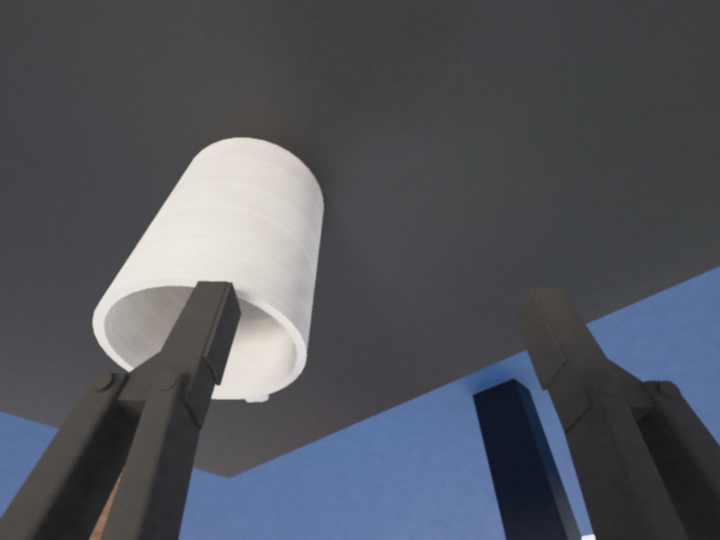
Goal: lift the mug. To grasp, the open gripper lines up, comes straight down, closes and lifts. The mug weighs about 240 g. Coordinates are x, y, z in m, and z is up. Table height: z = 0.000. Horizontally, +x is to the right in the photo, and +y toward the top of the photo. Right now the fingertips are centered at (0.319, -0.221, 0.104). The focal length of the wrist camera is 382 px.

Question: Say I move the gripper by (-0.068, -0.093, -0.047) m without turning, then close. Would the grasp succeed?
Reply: Yes.

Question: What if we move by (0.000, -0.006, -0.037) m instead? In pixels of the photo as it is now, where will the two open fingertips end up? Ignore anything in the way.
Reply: (261, 240) and (489, 245)

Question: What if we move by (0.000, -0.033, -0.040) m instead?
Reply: (273, 281) and (474, 285)

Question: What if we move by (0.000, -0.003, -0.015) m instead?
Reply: (248, 271) and (506, 276)

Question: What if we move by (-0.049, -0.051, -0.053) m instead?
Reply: (188, 289) and (368, 292)

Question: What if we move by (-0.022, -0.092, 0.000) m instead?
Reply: (234, 423) and (424, 426)

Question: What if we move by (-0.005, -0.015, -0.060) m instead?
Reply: (262, 224) and (461, 228)

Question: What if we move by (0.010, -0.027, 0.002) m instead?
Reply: (279, 349) and (529, 353)

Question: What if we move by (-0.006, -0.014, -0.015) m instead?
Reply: (240, 293) and (484, 298)
